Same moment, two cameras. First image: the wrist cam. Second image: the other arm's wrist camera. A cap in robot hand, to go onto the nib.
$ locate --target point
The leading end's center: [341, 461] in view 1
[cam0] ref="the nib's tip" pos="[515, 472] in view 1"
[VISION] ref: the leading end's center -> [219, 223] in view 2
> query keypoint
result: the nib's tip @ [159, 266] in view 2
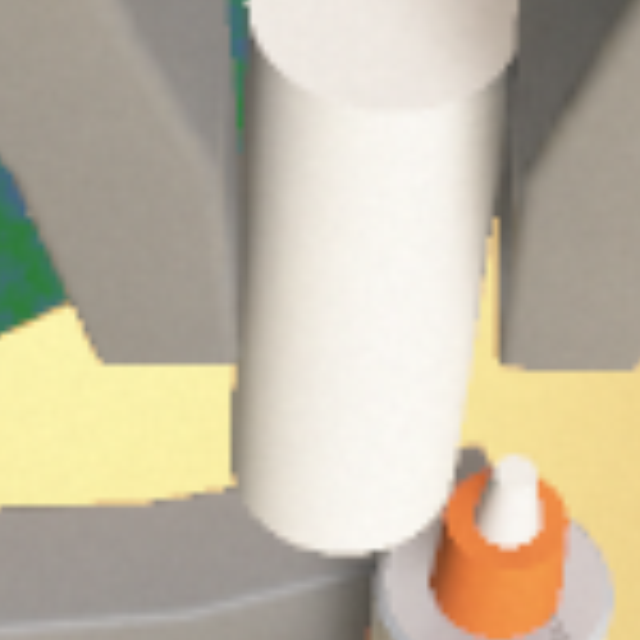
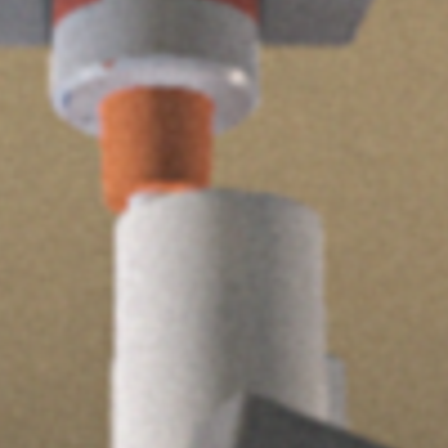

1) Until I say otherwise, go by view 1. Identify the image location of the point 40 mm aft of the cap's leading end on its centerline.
[385, 18]

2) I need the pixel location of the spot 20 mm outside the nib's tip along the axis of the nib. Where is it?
[551, 269]

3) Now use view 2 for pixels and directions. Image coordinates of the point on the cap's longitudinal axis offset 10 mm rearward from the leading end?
[220, 364]

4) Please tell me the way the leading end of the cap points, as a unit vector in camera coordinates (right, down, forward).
[0.01, -0.92, 0.40]

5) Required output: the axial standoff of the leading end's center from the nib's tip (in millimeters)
0.3 mm

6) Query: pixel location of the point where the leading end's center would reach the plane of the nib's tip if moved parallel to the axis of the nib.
[219, 219]

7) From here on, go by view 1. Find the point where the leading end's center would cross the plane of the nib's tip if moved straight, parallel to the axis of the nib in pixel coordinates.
[341, 464]

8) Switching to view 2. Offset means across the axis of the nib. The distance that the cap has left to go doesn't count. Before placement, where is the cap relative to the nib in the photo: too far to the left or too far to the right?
It's too far to the right.

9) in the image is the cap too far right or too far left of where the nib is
too far right

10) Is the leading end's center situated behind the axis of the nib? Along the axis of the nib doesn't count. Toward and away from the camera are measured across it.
no

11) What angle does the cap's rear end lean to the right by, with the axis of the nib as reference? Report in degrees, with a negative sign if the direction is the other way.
-1

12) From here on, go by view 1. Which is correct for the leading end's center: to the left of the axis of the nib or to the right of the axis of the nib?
left

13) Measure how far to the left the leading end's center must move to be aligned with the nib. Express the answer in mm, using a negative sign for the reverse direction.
-10.8
